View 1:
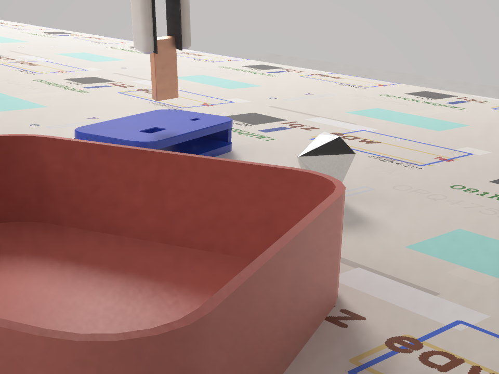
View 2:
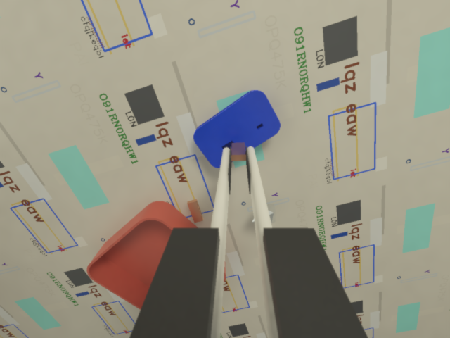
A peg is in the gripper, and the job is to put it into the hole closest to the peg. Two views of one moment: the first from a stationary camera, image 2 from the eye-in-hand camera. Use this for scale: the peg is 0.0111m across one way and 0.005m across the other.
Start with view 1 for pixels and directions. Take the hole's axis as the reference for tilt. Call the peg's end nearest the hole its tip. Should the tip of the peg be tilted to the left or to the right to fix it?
The tip should be tilted to the left.
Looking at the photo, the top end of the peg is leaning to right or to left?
left
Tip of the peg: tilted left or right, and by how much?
Right by 3°
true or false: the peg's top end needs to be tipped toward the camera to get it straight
false
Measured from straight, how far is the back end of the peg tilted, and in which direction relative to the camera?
6°, toward the camera
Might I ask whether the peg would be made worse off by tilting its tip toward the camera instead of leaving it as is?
No
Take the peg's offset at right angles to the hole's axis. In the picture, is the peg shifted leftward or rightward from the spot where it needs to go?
It's shifted rightward.
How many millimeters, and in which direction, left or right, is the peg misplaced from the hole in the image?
5 mm, right
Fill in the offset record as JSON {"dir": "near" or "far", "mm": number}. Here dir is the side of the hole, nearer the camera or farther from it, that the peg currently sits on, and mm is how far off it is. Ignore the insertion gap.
{"dir": "far", "mm": 7}
